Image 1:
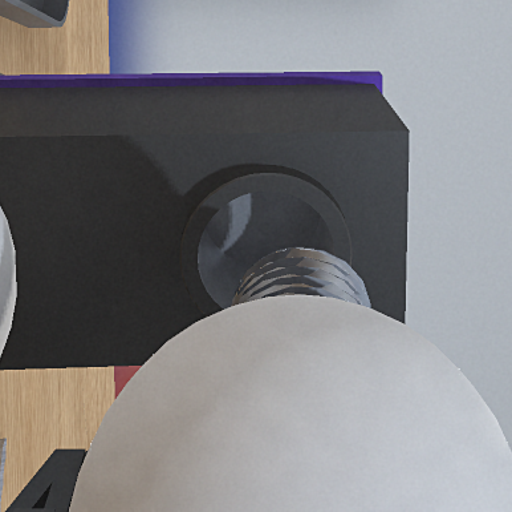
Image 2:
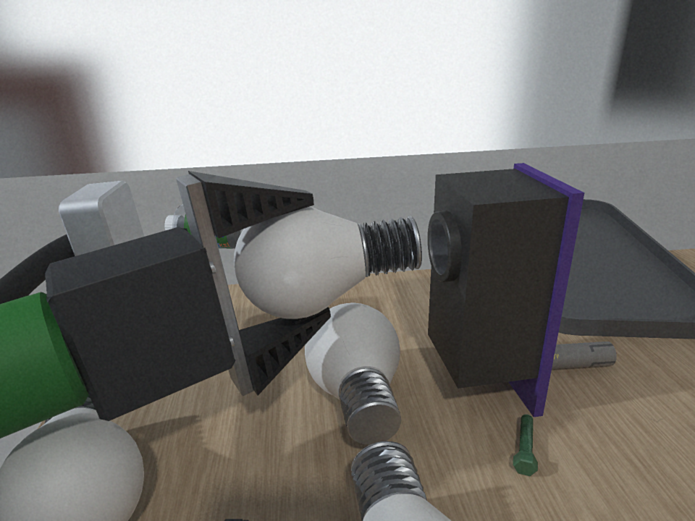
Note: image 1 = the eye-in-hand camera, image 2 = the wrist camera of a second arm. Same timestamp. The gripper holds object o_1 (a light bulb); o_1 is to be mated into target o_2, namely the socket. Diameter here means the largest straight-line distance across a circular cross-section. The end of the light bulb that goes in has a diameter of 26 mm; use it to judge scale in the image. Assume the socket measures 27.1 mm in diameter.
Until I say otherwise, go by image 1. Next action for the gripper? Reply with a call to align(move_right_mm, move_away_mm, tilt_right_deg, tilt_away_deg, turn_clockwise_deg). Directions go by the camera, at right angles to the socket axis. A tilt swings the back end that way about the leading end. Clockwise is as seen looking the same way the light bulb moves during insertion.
align(-5.1, -5.5, 4, 3, 0)
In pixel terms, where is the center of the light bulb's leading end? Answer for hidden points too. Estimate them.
(300, 311)
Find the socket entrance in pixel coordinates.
(266, 257)
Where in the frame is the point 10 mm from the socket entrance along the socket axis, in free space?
(268, 280)
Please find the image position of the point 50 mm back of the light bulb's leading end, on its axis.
(299, 494)
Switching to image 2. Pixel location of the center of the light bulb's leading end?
(415, 242)
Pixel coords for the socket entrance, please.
(438, 247)
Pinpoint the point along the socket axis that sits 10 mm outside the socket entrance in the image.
(418, 248)
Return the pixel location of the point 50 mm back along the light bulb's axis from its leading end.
(309, 258)
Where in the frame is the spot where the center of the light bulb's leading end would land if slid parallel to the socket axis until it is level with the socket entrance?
(442, 239)
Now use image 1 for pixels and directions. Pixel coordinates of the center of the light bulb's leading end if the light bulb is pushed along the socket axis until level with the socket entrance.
(295, 279)
